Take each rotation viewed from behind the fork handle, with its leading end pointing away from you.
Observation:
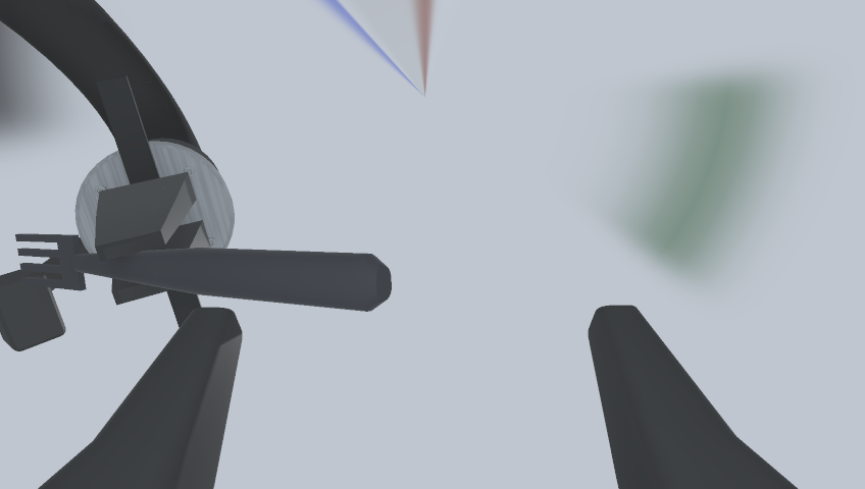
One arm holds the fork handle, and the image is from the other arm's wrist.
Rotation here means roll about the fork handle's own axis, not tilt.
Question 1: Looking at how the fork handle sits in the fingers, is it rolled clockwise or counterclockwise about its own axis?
counterclockwise
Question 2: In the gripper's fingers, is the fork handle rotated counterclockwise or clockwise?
counterclockwise
